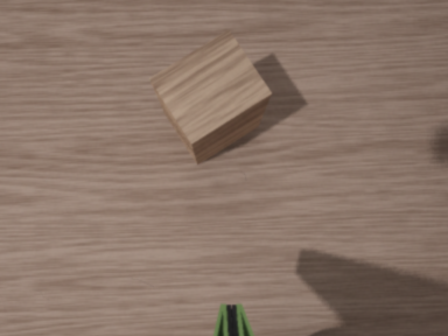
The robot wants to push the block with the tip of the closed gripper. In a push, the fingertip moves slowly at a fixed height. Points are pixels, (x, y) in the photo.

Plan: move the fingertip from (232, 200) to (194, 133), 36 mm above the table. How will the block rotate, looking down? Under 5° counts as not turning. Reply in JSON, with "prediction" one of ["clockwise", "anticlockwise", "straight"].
{"prediction": "clockwise"}
